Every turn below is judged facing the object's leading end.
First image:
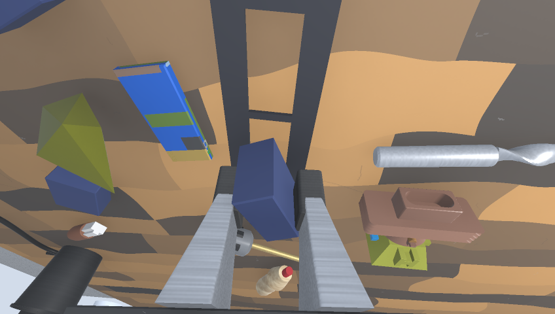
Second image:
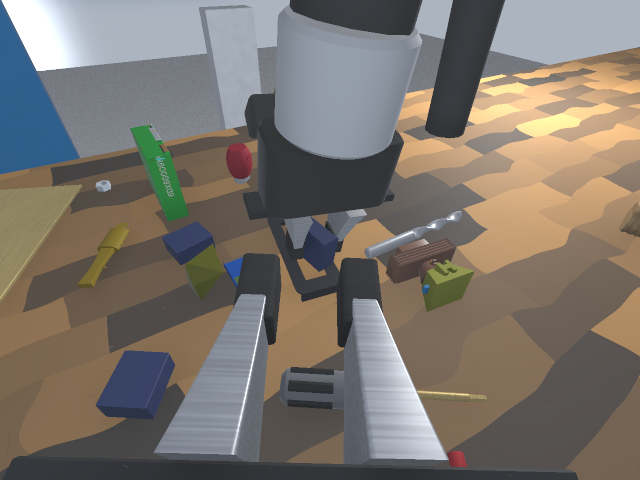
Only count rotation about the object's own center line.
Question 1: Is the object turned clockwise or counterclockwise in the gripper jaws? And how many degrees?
clockwise, 22 deg
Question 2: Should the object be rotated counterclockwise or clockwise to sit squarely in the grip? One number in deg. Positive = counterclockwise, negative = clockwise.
22
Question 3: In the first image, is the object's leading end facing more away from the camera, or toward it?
away
